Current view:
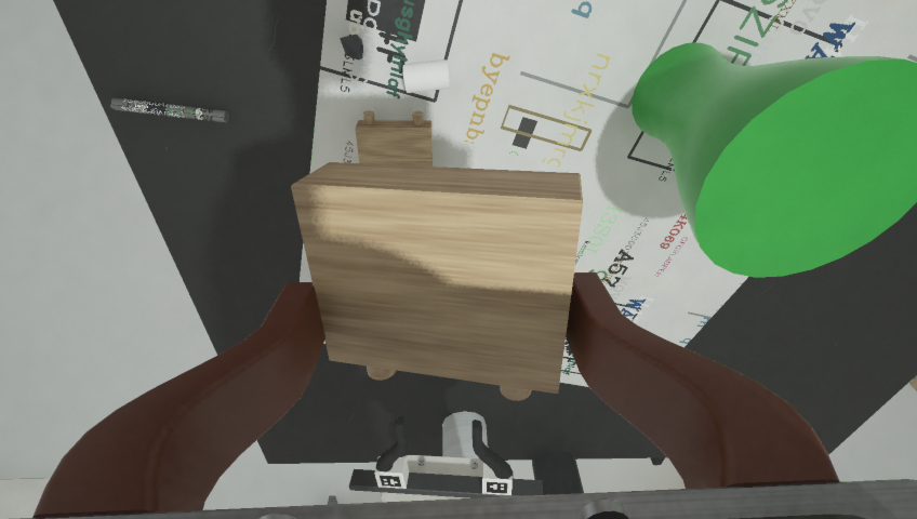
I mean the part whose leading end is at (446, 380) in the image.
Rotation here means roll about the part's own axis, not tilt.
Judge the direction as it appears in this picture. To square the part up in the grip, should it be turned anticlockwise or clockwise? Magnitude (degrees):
14.3 degrees anticlockwise

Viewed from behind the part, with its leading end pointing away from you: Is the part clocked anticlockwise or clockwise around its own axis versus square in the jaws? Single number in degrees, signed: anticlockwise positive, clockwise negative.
-14.3

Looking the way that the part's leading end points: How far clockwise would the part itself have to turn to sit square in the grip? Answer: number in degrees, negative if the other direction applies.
-14.3
